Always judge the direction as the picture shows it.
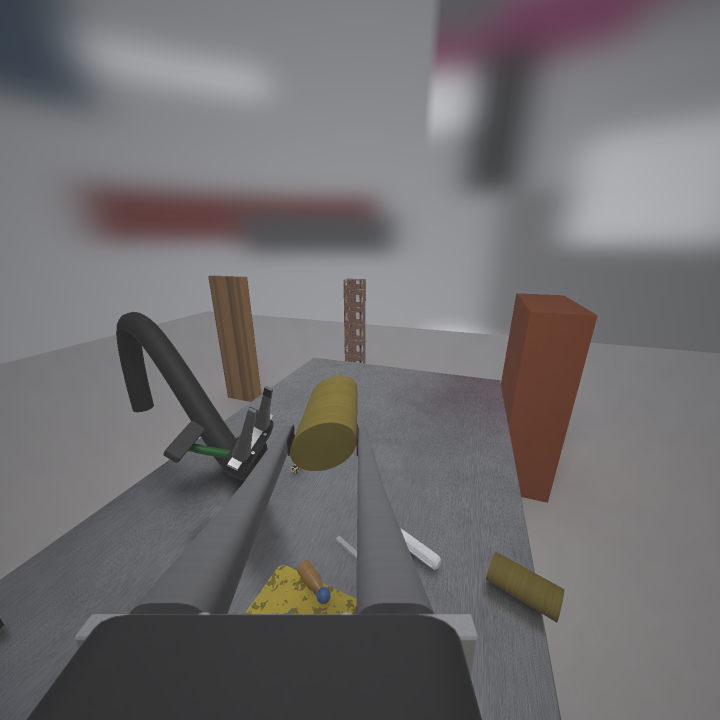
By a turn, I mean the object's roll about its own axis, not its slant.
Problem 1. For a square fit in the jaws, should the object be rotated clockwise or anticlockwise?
clockwise
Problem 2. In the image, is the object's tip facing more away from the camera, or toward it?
away
